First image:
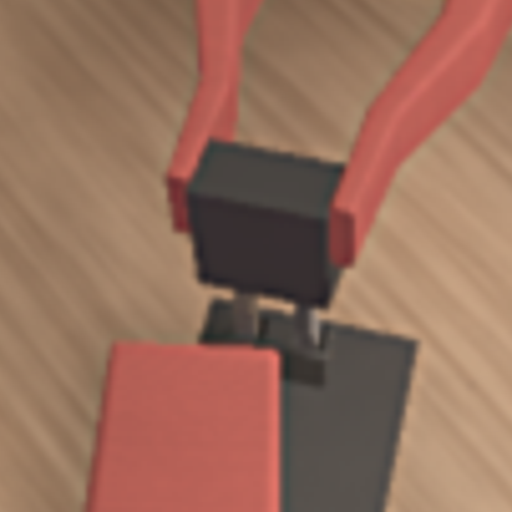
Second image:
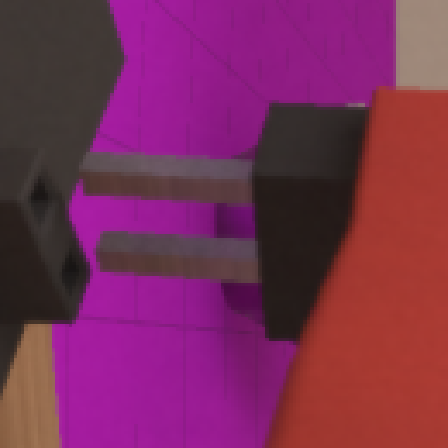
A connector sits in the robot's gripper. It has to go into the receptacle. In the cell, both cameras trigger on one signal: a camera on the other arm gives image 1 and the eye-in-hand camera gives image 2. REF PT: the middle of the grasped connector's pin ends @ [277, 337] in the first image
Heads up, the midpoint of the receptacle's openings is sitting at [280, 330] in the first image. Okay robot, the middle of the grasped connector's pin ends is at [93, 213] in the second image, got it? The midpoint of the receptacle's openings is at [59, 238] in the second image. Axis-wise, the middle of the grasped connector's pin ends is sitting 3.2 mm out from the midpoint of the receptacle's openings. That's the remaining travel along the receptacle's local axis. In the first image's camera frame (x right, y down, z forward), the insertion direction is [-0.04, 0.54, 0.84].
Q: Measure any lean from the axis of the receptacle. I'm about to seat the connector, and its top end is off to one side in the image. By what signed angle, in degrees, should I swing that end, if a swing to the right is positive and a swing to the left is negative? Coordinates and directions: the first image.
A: 6°
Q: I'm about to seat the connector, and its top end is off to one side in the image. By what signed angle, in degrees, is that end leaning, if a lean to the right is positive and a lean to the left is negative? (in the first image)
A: -6°
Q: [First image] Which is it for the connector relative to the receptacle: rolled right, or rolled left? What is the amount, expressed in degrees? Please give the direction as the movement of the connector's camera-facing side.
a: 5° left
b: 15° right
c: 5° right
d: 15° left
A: a
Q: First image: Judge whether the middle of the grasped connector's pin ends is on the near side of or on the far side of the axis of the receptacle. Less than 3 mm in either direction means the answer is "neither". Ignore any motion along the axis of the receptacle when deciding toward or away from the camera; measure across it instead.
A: near side
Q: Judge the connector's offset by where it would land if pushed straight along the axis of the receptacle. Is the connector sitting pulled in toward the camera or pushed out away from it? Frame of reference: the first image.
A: Pulled in toward the camera, 4.0 mm.
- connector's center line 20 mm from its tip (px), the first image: [273, 274]
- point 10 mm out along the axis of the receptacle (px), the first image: [284, 300]
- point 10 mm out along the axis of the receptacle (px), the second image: [139, 238]
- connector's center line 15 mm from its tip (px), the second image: [216, 220]
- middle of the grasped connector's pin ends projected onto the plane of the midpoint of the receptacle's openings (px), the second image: [68, 213]
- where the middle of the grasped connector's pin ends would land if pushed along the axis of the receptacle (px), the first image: [276, 346]
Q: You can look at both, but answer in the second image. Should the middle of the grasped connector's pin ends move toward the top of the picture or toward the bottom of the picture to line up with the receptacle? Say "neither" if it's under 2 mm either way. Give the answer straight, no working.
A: down
